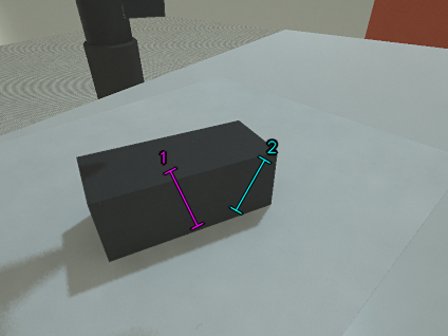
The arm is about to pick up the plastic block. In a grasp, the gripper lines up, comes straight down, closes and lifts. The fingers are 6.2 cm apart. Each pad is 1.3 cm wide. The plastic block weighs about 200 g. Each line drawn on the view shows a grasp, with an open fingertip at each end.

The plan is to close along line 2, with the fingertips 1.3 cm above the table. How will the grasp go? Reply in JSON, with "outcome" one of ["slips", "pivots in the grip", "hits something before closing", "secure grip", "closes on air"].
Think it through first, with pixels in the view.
Open fingertips: (236, 210) and (264, 159)
Way in: clear.
The fingers overlap it by 2.9 cm from their tips.
They meet a corner or a slope.
That's too steep for friction to hold.
Answer: {"outcome": "slips"}
